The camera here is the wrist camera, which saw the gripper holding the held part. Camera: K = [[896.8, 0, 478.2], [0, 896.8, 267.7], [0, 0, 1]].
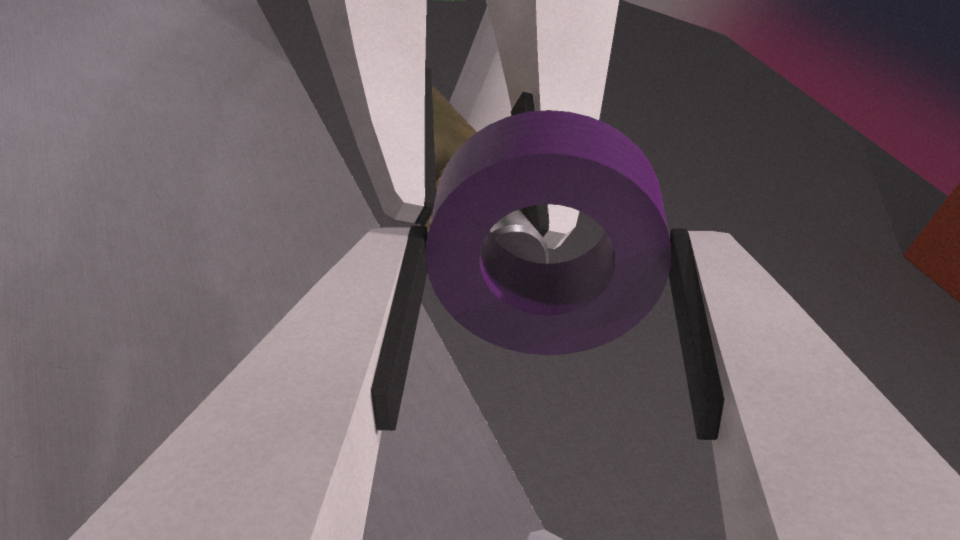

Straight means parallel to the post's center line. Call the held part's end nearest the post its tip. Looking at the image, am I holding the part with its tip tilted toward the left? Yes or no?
No

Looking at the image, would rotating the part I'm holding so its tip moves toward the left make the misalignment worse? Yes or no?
No

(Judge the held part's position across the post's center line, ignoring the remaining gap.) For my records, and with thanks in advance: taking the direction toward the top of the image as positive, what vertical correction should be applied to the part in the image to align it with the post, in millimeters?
-11.8 mm

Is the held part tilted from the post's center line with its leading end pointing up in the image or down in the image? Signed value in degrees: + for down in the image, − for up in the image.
-11

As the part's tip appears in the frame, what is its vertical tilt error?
Tip tilted up
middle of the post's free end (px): [512, 264]
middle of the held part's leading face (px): [547, 212]
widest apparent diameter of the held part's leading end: 226 px
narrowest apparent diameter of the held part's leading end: 192 px
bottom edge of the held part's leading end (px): [544, 301]
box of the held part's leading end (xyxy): [436, 109, 661, 301]
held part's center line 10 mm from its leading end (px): [547, 249]
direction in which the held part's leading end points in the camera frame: [0.07, -0.58, 0.81]
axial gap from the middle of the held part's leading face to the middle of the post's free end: 8.2 mm
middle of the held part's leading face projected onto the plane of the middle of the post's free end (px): [531, 194]
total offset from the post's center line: 12.2 mm
